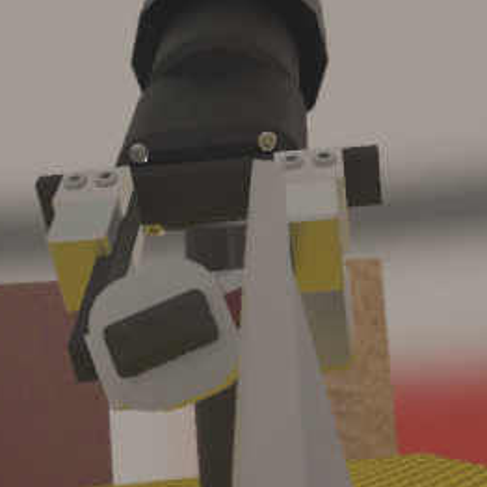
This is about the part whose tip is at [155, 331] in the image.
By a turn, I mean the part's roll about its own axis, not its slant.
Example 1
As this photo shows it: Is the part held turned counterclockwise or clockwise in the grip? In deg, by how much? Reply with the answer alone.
counterclockwise, 18.9 degrees
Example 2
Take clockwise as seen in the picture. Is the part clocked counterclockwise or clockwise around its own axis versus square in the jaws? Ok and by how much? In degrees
counterclockwise, 18.9 degrees
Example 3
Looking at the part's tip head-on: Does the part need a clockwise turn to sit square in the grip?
yes
